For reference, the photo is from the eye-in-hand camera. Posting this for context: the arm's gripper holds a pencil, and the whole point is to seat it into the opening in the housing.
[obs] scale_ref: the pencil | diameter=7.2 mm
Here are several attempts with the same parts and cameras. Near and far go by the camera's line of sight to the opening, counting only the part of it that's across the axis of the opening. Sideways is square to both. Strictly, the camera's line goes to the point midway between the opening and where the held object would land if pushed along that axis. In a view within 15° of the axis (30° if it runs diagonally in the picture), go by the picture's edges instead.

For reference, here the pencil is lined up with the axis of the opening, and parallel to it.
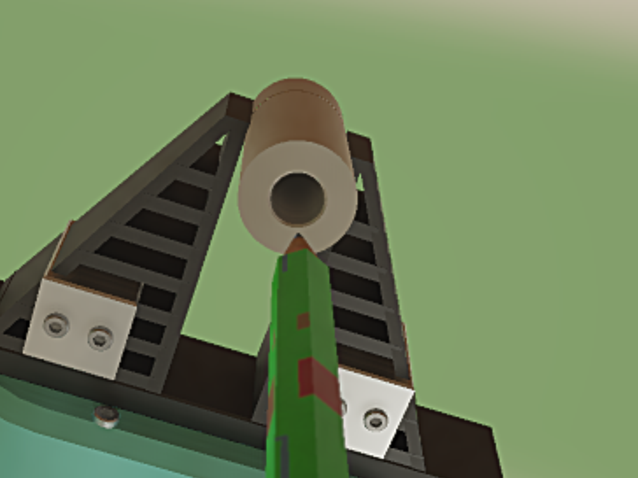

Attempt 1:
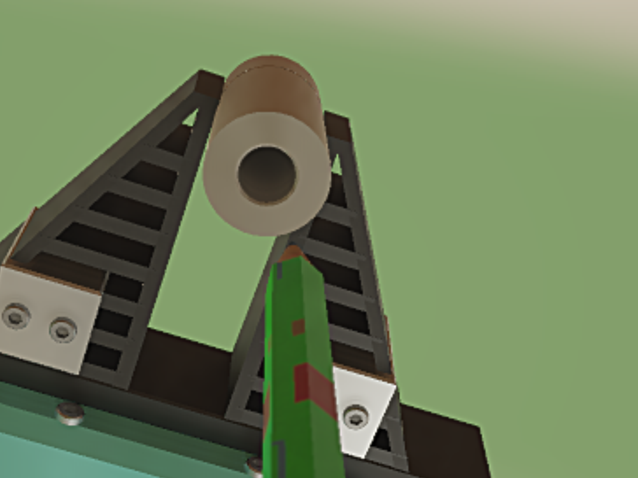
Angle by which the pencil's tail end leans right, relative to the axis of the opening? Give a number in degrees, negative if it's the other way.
0
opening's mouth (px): (266, 175)
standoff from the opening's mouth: 6.4 mm

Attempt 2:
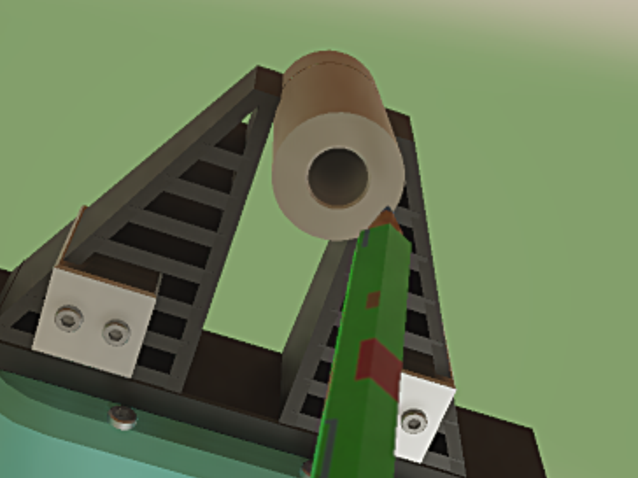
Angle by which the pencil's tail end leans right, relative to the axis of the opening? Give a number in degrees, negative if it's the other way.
-8
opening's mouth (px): (338, 177)
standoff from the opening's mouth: 2.8 mm

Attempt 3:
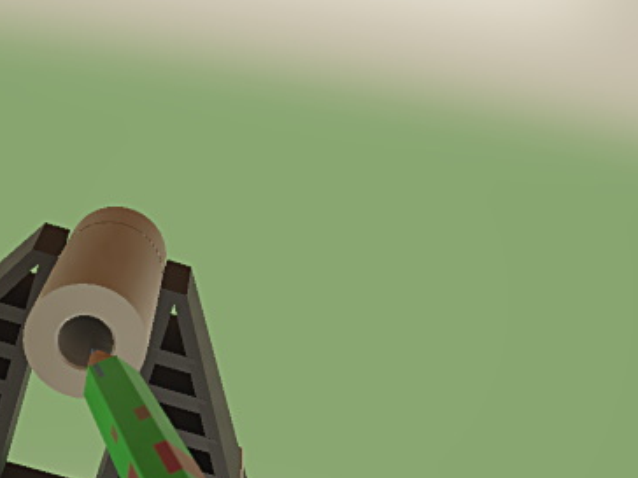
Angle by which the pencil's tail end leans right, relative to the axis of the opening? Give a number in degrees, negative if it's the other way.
+12
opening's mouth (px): (85, 342)
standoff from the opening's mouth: 9.5 mm

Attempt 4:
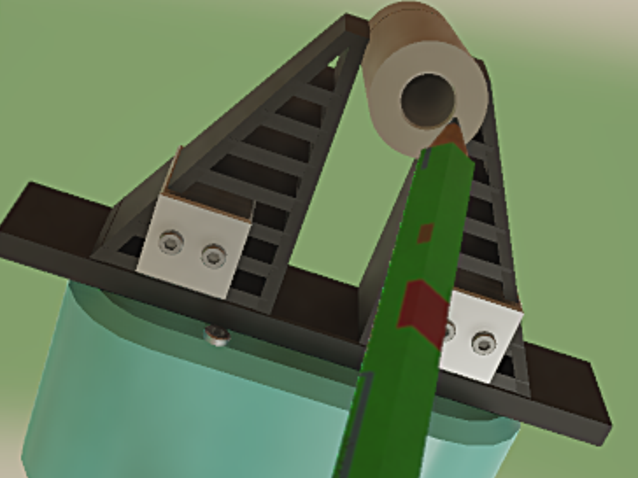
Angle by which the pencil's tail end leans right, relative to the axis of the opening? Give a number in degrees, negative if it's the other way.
-10
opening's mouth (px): (428, 101)
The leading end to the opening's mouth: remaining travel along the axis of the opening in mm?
Can't tell exactly when looking along the axis: about 17 to 36 mm. A side view would settle it.

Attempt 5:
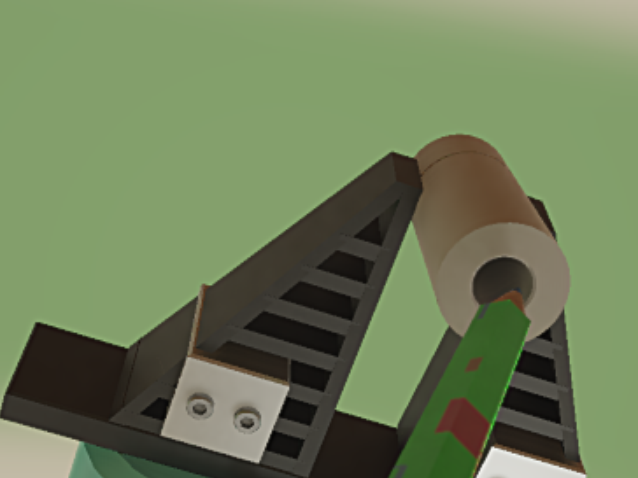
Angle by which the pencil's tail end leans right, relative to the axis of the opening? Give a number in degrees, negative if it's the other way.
-14
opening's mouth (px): (503, 286)
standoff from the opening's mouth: 0.3 mm
